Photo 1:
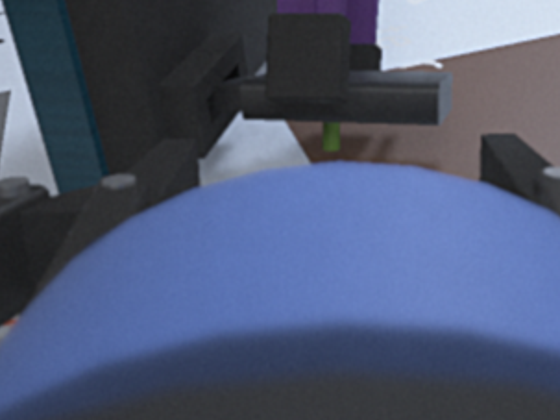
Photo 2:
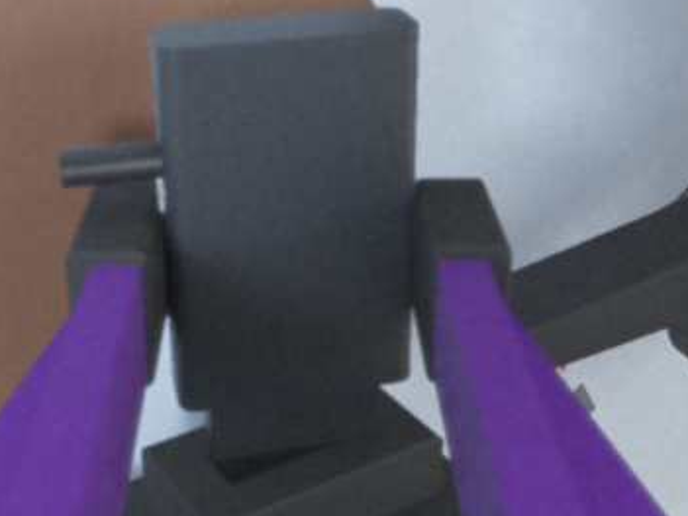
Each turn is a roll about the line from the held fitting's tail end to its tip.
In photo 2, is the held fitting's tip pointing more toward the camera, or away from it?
Away

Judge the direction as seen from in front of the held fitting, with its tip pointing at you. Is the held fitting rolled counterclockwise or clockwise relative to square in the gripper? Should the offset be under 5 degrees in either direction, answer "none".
Clockwise

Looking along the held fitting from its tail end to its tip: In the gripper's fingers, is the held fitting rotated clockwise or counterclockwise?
Counterclockwise

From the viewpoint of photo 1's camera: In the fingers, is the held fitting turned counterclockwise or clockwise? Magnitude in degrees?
Counterclockwise, 13 degrees
